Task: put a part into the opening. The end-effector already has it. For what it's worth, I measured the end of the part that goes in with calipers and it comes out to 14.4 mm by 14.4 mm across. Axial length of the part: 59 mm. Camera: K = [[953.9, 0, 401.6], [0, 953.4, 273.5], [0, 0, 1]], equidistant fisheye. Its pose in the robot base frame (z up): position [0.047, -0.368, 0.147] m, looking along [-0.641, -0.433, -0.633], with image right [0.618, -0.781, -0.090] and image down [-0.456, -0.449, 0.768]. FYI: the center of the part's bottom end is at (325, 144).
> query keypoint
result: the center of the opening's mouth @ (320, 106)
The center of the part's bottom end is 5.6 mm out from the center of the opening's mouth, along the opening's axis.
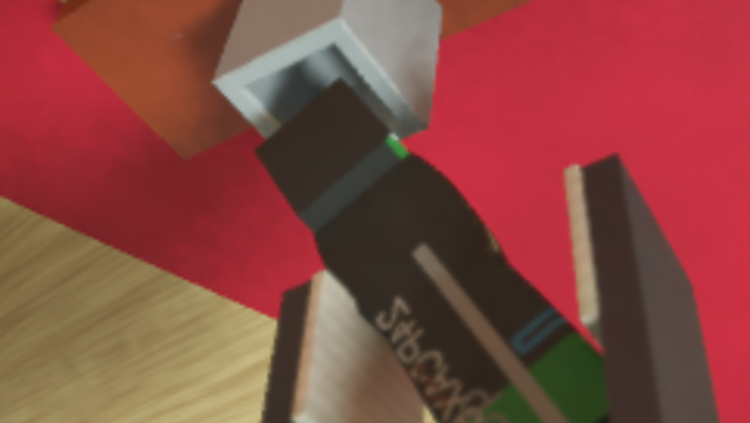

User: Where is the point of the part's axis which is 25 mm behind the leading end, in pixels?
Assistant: (409, 251)
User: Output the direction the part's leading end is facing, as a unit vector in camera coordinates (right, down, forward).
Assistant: [-0.43, -0.58, 0.69]
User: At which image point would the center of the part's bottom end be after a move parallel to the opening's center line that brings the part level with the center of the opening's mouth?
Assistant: (331, 117)
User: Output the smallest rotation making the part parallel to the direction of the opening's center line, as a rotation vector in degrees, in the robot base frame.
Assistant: [-18, -27, 0]
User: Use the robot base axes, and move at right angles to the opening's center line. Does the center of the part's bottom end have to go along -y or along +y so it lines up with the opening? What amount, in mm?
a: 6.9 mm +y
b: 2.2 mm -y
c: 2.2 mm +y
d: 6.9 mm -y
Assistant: c
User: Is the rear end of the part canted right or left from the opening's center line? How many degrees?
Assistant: 28 degrees right
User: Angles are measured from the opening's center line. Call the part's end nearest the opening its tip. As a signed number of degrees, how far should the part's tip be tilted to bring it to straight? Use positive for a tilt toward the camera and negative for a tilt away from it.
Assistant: +18°
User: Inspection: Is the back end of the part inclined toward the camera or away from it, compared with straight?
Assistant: The back end is inclined 18° toward the camera.
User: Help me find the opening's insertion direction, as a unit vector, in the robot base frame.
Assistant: [0.00, 0.00, -1.00]
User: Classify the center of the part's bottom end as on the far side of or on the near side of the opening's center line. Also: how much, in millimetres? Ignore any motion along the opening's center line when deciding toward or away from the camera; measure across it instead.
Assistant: 1.4 mm to the far side
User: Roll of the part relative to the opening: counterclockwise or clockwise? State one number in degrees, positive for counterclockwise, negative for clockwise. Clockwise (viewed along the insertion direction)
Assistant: -2
